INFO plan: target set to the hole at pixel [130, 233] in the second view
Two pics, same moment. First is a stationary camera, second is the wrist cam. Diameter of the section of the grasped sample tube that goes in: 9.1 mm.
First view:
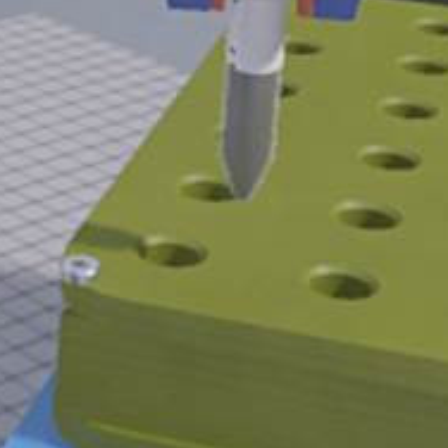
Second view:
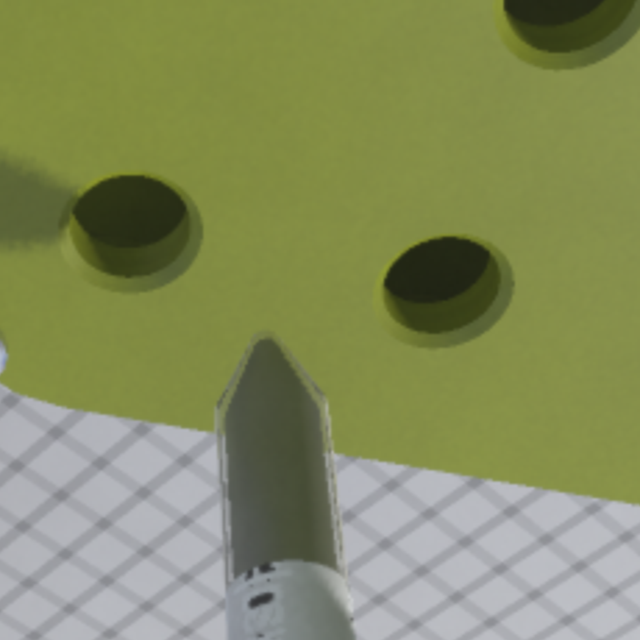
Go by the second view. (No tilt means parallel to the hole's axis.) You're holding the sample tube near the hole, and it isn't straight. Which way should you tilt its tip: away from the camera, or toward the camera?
away
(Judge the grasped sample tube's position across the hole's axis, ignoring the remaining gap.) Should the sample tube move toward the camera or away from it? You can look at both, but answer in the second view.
toward
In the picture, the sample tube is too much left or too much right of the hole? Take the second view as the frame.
Too much right
